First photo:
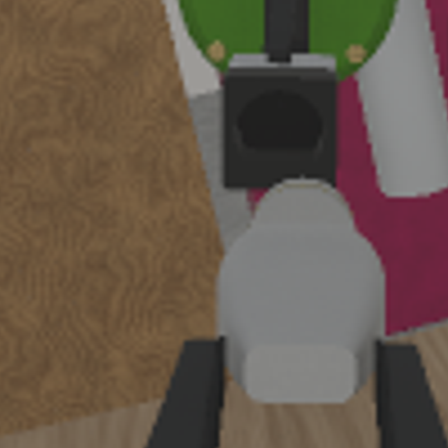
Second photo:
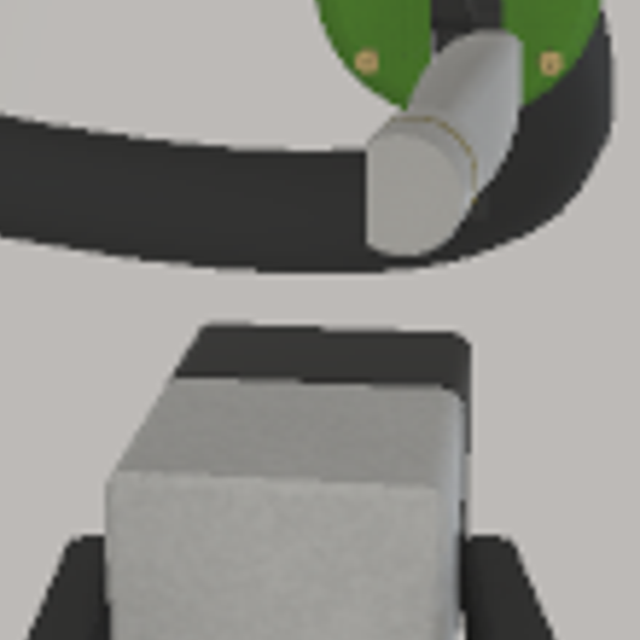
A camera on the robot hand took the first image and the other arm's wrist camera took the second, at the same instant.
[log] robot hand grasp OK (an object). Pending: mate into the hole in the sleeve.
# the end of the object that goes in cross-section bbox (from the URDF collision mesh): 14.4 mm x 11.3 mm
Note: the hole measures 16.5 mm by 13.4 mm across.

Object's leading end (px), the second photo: [401, 195]
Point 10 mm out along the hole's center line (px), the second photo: [346, 414]
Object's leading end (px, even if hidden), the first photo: [302, 228]
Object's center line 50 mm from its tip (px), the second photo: [469, 110]
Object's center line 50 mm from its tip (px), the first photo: [301, 294]
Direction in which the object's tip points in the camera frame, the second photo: [-0.24, 0.16, -0.96]
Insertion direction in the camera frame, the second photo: [-0.14, 0.17, -0.98]
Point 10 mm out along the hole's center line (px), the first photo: [278, 144]
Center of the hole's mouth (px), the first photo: [279, 134]
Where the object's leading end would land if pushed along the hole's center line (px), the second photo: [327, 403]

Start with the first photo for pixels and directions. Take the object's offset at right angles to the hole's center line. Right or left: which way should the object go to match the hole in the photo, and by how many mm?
Left, 5 mm

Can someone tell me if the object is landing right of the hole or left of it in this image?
It's landing right of it.

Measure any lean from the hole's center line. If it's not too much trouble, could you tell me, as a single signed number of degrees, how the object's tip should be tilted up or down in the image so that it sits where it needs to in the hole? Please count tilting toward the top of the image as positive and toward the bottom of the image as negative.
+6.0°
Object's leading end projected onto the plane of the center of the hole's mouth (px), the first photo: [304, 136]
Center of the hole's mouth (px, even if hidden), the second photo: [332, 458]

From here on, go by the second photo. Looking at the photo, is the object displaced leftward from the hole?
Yes

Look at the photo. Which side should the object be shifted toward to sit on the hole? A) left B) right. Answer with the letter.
B
